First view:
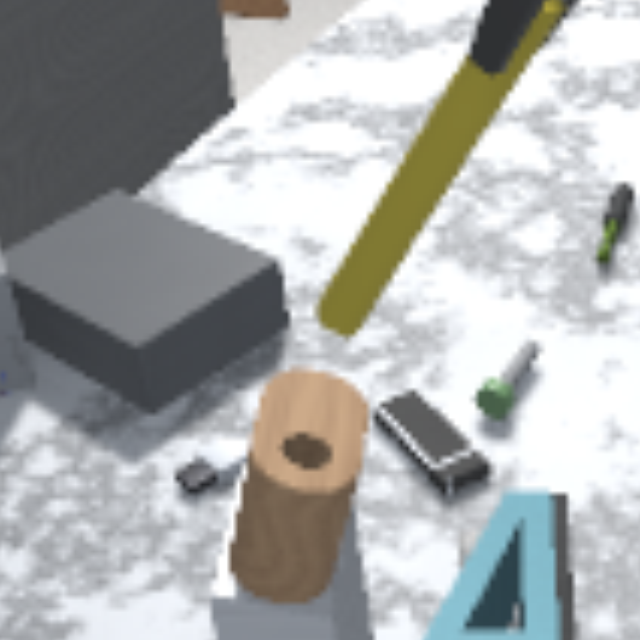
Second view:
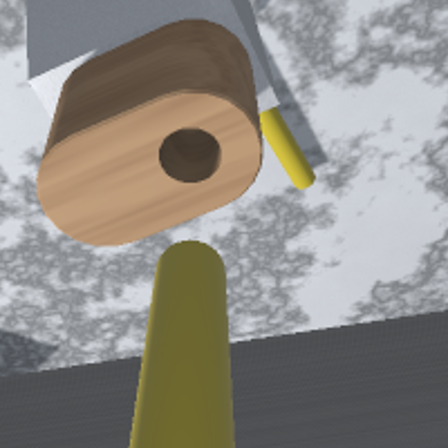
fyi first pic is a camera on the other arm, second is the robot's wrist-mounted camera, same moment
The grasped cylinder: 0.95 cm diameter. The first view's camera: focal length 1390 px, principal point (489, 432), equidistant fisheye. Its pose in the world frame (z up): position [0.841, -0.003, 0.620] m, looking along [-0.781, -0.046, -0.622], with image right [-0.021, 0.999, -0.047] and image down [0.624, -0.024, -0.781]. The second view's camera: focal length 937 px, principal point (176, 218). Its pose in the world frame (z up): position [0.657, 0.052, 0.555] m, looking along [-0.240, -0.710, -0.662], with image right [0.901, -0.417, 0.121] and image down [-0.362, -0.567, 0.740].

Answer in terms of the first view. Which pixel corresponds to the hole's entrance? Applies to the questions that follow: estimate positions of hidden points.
(306, 451)
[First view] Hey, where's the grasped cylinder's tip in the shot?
(337, 317)
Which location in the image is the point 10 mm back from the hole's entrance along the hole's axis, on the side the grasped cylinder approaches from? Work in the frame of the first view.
(315, 413)
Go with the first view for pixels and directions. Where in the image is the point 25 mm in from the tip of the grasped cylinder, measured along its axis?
(395, 222)
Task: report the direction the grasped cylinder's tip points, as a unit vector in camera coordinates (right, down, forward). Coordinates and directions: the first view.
[-0.48, 0.62, 0.62]
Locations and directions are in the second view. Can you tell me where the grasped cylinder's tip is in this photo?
(190, 273)
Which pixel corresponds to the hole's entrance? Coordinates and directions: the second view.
(190, 155)
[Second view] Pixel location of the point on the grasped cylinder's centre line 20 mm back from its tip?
(187, 334)
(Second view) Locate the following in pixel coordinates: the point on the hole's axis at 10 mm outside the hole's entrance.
(190, 186)
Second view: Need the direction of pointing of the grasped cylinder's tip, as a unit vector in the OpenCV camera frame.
[0.03, -0.30, 0.95]
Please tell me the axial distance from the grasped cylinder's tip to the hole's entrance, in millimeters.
33
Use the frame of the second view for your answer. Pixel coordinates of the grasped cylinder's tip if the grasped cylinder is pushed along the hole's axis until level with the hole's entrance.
(190, 156)
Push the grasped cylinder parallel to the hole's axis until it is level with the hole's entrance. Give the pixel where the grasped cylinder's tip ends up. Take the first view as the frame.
(306, 450)
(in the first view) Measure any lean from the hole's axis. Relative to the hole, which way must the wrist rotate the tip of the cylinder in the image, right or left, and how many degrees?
Right, 14 degrees
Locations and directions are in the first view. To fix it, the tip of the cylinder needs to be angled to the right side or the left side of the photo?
It needs to be angled to the right side.
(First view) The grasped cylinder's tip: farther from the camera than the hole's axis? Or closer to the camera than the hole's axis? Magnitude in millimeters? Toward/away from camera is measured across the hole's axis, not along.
0 mm
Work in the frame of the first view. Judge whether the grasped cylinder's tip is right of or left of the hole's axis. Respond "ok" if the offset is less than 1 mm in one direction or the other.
ok
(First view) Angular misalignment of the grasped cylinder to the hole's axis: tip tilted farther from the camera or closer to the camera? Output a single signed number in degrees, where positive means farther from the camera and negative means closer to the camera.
5
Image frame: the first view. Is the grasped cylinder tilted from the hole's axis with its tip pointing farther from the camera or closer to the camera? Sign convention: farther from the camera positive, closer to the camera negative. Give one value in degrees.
5
